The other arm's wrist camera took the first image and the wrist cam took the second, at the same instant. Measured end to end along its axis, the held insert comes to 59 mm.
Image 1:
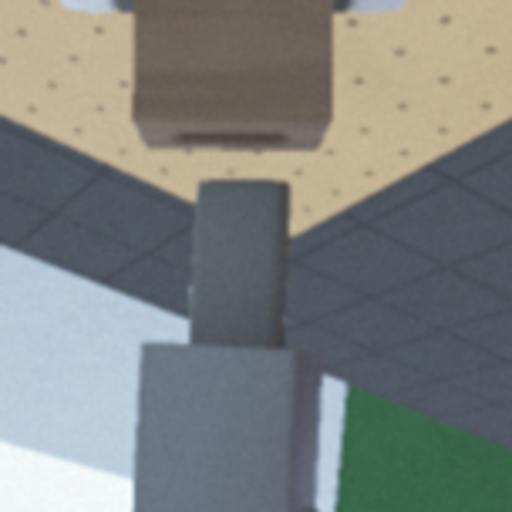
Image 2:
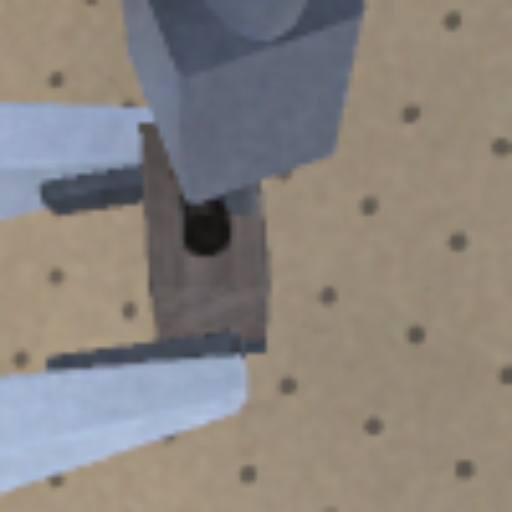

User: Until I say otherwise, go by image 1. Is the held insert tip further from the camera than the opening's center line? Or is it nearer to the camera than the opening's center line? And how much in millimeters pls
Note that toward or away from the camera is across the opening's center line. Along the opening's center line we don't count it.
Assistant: 3 mm further
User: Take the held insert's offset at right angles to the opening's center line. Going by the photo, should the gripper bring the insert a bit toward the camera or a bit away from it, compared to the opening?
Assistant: A bit toward the camera, 3 mm.
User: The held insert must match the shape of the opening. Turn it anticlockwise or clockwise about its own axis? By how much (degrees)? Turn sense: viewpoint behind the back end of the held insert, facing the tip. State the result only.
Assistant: 17° clockwise
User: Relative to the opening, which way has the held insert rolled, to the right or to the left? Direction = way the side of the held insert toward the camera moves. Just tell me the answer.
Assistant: Left
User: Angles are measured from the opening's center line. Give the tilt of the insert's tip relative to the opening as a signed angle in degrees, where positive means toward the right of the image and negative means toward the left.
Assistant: +3°
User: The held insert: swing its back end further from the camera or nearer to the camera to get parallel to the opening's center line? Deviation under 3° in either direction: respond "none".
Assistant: none
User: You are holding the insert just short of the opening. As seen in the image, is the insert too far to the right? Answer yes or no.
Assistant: Yes
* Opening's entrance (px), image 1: (232, 139)
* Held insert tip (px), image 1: (244, 182)
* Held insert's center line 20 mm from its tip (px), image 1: (233, 383)
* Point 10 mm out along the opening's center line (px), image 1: (231, 241)
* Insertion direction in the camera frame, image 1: [0.01, -1.00, 0.06]
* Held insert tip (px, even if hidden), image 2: (229, 172)
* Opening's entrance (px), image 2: (203, 201)
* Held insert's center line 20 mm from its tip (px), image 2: (231, 79)
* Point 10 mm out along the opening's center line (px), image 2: (201, 157)
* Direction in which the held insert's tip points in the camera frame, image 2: [0.02, 0.22, 0.98]
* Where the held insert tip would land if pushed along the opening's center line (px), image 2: (229, 187)
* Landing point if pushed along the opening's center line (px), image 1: (244, 145)
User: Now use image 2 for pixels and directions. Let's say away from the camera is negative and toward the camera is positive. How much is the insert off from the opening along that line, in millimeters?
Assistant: -1 mm
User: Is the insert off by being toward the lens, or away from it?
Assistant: Away from the lens, 1 mm.
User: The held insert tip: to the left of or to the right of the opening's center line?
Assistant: Right
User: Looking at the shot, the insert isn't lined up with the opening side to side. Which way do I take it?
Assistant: Left
